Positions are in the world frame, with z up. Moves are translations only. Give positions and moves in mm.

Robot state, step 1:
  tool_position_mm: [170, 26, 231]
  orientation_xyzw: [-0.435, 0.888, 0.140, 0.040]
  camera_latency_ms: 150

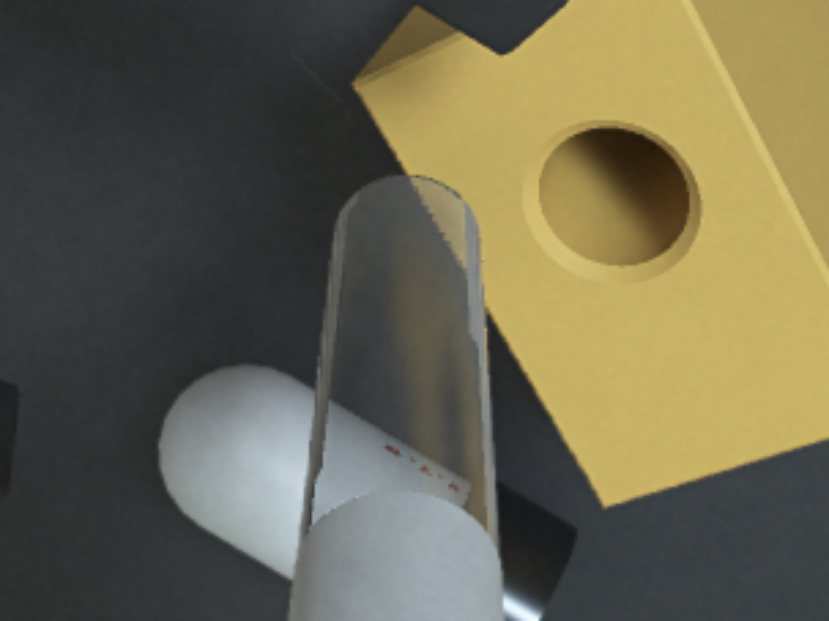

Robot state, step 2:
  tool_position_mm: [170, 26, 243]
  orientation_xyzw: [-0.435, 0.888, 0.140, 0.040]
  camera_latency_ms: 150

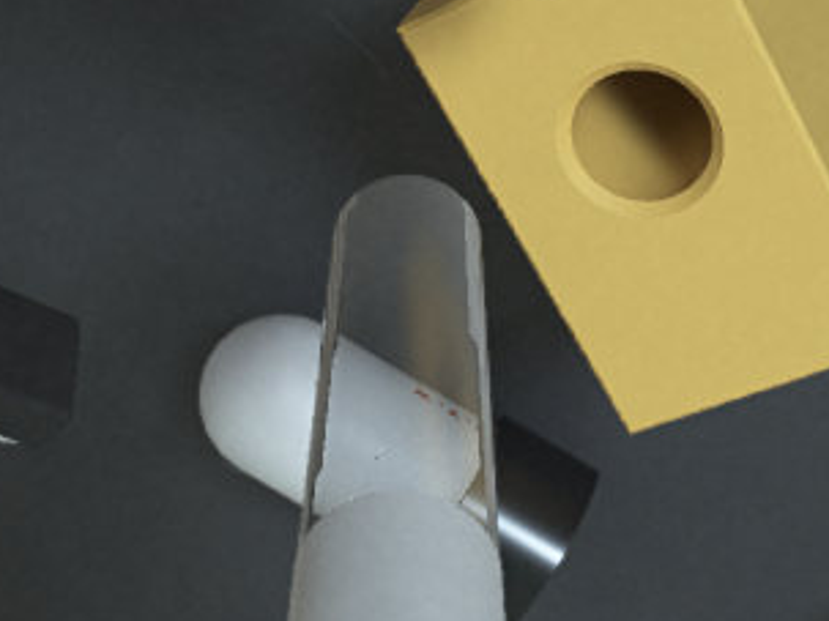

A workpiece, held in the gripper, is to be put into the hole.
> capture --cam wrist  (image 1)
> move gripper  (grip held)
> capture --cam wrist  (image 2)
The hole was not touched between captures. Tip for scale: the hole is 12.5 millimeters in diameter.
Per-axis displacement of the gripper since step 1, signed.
[0, 0, 12]
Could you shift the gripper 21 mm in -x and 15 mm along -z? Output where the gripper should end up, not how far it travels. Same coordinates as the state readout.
[149, 26, 228]
